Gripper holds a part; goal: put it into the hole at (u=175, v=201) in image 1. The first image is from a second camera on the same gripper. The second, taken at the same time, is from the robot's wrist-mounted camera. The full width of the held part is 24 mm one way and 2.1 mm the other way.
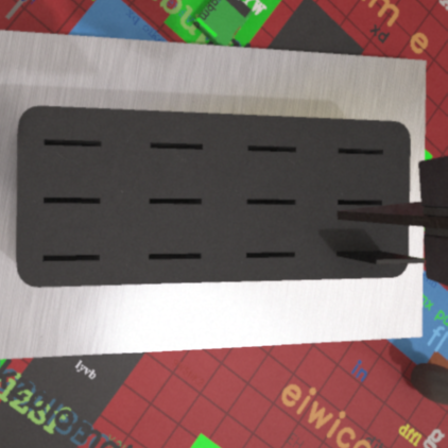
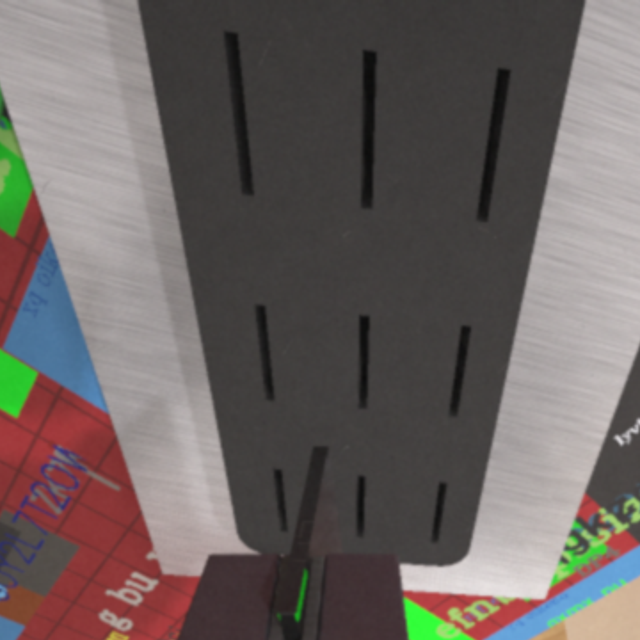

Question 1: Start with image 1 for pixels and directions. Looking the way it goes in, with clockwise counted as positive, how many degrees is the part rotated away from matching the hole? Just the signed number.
-6
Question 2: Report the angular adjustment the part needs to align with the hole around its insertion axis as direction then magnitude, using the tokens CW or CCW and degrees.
CW 6
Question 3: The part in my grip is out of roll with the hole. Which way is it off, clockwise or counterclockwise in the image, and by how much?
Counterclockwise, by 6°.
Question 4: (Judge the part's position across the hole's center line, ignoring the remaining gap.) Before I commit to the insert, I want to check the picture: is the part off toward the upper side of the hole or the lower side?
It's off toward the upper side in the picture.
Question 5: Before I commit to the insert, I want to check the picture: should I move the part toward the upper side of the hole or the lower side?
Move it toward the lower side in the picture.
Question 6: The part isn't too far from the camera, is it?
Yes, it is.
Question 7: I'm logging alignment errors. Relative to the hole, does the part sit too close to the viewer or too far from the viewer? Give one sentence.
It sits too far from the viewer.
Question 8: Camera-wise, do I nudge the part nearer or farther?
nearer
